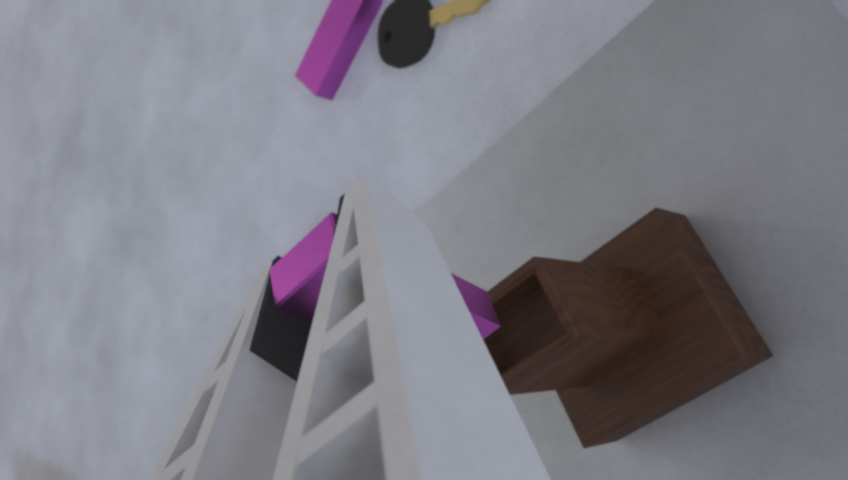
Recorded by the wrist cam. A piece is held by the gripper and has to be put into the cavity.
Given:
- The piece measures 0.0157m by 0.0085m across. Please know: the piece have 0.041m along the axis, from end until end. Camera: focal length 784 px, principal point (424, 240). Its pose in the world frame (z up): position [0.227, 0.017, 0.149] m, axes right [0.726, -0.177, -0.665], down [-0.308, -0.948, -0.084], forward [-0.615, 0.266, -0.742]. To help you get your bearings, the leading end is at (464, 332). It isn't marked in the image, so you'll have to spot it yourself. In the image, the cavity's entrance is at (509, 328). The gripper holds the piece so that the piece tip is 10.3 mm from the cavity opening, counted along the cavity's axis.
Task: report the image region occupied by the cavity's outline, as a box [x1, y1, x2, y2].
[461, 272, 561, 381]

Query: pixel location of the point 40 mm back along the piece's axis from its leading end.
(305, 261)

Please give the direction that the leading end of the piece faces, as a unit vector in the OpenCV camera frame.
[0.66, 0.36, 0.66]

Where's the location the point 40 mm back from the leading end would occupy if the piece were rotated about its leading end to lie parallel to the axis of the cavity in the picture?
(302, 332)

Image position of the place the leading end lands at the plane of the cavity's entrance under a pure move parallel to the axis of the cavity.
(496, 332)

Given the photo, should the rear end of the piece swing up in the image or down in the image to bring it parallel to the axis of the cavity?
down

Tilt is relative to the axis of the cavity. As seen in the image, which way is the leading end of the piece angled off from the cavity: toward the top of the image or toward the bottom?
bottom

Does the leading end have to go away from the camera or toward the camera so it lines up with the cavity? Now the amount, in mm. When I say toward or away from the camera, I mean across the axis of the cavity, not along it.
toward, 3.1 mm

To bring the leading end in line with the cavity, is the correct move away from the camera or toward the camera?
toward

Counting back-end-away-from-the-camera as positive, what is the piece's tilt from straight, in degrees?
2 degrees

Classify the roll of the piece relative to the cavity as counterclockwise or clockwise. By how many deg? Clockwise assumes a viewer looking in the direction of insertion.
counterclockwise, 5 degrees

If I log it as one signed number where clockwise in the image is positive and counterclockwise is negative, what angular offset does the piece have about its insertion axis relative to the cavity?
-5°

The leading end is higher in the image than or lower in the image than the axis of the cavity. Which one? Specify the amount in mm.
lower, 0.8 mm

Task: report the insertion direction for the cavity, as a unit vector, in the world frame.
[0.00, 0.00, -1.00]

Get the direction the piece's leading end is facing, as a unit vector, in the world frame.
[-0.03, -0.28, -0.96]
